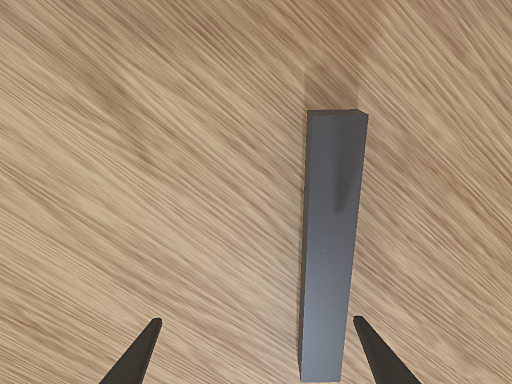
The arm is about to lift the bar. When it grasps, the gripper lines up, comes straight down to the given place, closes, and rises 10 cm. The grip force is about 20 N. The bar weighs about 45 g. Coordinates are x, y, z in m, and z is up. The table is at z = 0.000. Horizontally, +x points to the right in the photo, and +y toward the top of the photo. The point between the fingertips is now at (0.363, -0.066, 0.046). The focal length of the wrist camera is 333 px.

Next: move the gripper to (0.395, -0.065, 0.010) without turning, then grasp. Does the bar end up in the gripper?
Yes

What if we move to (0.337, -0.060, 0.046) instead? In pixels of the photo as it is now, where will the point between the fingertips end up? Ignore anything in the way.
(190, 309)

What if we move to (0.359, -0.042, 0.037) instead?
(247, 256)

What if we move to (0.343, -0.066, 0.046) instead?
(206, 320)
